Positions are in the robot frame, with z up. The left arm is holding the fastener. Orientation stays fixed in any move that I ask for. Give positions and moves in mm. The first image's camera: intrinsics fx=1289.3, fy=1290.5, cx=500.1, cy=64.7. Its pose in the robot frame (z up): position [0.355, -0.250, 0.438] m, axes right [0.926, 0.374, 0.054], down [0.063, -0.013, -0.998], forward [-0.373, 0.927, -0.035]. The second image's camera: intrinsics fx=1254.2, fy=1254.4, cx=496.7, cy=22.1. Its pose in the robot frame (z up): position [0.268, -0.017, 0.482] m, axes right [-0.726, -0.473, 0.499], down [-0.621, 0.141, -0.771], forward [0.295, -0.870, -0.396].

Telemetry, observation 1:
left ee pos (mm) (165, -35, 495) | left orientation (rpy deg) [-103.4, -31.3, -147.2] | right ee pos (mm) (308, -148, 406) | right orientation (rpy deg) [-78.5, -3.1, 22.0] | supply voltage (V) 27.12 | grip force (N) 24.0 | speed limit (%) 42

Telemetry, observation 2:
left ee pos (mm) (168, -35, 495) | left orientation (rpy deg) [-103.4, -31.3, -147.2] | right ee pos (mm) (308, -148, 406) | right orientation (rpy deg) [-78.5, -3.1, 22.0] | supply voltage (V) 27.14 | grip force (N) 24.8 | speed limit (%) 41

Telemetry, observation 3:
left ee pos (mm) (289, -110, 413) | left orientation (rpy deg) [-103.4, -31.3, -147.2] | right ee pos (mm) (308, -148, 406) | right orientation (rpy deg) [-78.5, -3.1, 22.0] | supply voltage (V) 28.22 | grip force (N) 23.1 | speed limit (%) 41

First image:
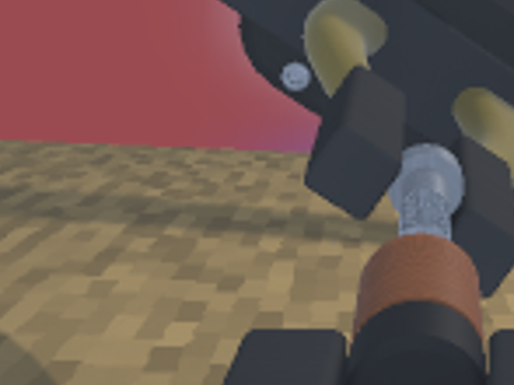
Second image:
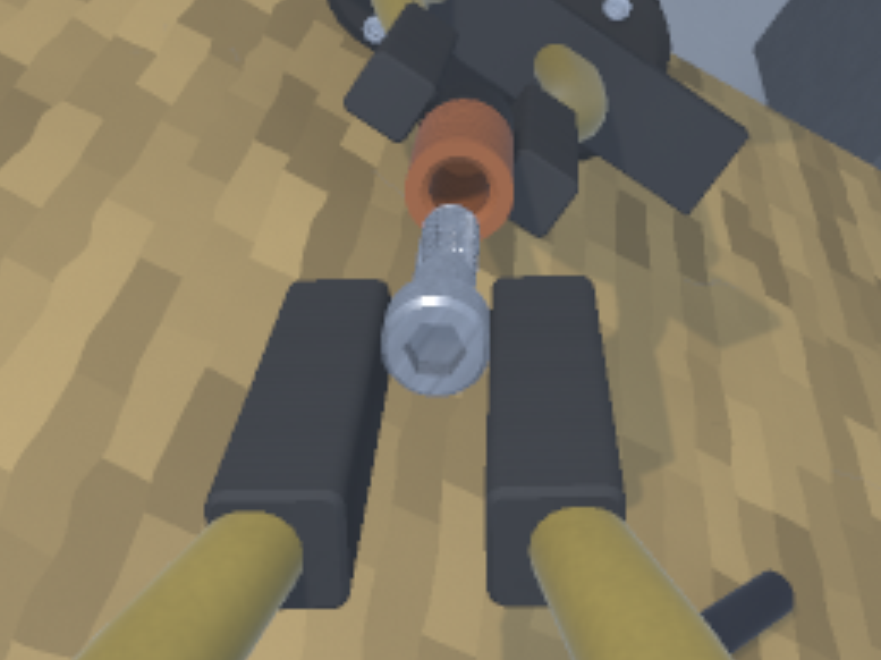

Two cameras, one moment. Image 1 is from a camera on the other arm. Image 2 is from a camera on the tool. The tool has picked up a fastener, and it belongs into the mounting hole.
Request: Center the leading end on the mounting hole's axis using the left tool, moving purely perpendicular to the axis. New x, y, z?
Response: (289, -110, 413)
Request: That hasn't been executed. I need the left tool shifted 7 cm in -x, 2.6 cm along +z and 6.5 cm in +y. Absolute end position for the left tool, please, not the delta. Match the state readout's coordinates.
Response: (219, -45, 439)
